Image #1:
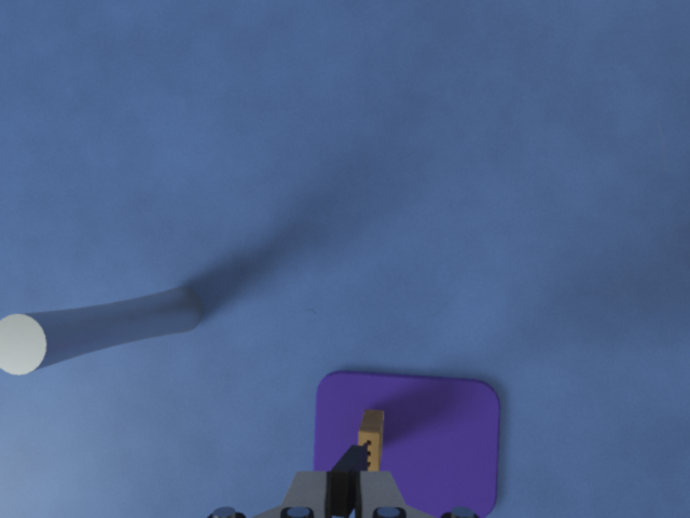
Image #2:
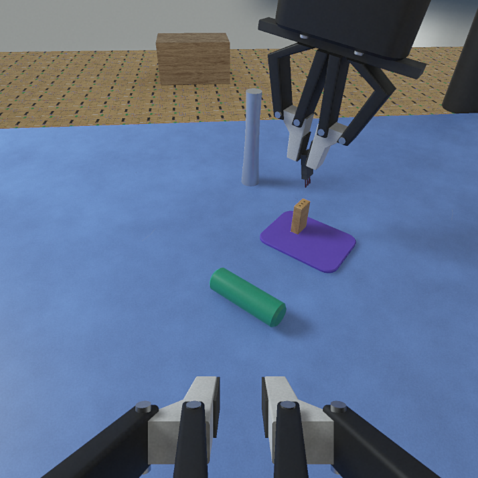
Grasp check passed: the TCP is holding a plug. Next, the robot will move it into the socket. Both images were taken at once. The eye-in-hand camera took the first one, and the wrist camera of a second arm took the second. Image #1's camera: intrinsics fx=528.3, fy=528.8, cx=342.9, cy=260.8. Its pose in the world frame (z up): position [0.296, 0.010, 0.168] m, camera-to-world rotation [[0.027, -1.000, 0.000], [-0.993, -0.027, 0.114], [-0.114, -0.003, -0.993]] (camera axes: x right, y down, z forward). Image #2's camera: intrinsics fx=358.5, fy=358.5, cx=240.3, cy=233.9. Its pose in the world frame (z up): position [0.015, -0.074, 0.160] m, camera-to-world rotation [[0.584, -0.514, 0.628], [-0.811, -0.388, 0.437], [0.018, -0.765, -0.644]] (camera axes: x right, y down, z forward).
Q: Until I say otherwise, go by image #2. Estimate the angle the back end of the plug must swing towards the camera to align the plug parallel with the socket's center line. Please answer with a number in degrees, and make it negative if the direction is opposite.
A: 4

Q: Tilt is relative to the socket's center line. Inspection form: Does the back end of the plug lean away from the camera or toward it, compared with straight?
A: The back end leans 4° away from the camera.

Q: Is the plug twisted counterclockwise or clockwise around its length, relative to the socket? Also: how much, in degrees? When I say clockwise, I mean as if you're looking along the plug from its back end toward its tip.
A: 2° counterclockwise

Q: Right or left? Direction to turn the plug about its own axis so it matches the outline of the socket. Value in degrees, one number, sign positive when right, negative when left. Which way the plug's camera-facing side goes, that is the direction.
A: -2

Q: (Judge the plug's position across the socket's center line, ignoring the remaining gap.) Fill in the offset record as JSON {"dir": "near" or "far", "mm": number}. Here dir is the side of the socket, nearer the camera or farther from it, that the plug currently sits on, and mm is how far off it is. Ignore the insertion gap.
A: {"dir": "far", "mm": 4.0}

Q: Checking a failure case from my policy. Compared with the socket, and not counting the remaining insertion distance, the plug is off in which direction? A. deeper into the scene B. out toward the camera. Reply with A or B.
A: A

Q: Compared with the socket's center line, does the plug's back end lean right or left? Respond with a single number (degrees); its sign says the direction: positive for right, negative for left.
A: -9

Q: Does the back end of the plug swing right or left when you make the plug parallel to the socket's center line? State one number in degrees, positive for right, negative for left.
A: 9
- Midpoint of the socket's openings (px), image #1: (368, 453)
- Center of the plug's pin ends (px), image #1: (366, 456)
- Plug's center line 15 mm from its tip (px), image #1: (352, 475)
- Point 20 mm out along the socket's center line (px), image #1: (364, 478)
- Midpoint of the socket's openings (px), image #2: (302, 203)
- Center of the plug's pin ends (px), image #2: (307, 185)
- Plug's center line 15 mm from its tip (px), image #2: (307, 167)
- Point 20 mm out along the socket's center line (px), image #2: (305, 181)
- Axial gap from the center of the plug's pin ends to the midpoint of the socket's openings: 14.6 mm
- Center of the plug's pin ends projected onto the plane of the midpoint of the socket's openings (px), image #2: (305, 201)
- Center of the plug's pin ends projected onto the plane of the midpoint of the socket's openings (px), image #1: (369, 439)

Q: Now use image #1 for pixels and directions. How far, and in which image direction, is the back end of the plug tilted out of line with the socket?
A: 10° to the left
